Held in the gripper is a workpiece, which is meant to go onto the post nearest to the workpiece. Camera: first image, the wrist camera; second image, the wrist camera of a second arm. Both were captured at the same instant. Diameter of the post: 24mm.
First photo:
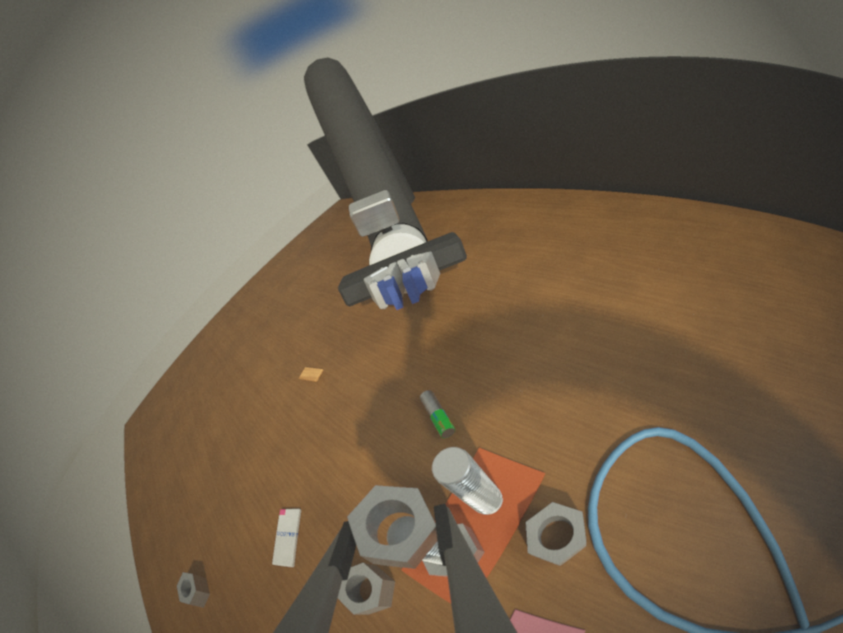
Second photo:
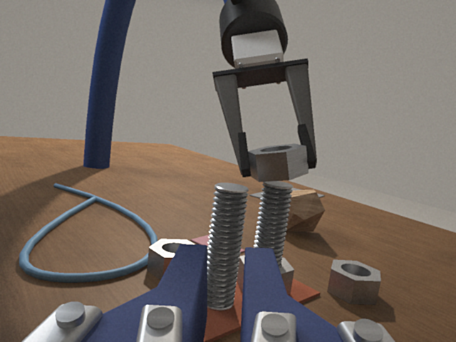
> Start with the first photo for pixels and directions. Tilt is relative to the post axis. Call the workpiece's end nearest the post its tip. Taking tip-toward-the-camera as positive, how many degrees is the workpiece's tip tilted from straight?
-11 degrees
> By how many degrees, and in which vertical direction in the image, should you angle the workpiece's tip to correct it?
10° up
